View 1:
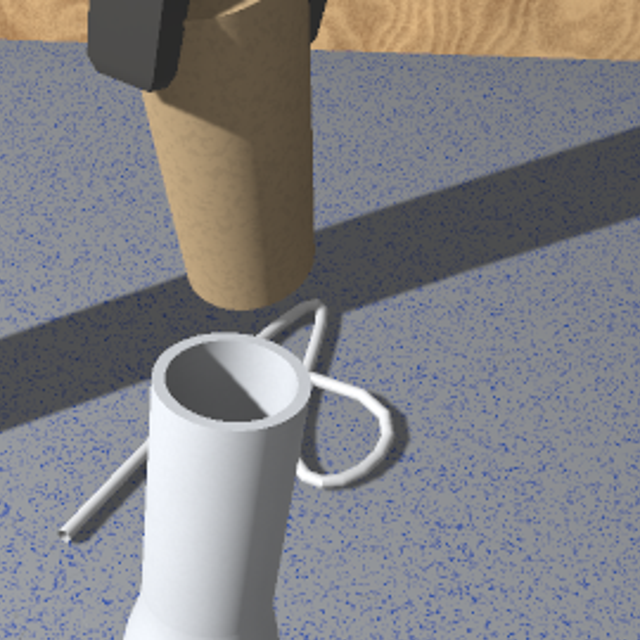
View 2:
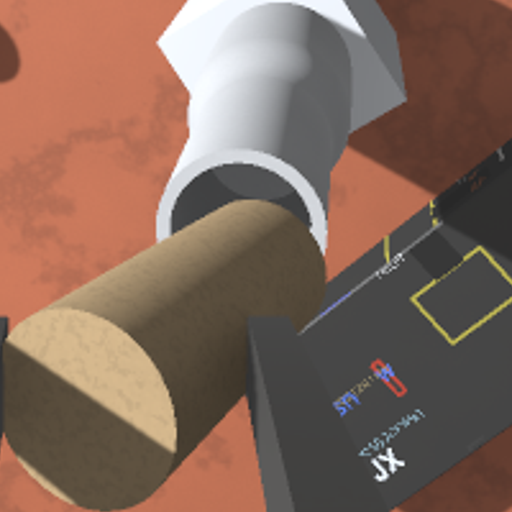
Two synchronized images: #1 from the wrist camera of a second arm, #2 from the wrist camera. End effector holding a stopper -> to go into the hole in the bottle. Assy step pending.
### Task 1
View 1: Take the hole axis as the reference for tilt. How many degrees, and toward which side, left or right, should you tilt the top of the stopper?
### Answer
11 degrees, right

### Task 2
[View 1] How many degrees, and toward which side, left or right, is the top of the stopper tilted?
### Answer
11 degrees, left

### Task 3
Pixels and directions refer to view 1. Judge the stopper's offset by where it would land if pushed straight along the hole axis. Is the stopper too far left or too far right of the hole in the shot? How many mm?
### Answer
Right, 0.7 mm

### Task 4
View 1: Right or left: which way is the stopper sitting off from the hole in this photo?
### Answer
right

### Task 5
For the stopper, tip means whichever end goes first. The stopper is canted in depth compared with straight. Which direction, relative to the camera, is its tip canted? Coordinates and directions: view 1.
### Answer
Away from the camera

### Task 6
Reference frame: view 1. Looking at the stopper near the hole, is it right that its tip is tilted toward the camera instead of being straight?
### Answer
No

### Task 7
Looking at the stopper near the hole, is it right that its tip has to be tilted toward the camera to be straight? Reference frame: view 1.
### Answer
Yes

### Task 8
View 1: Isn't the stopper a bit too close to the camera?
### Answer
No
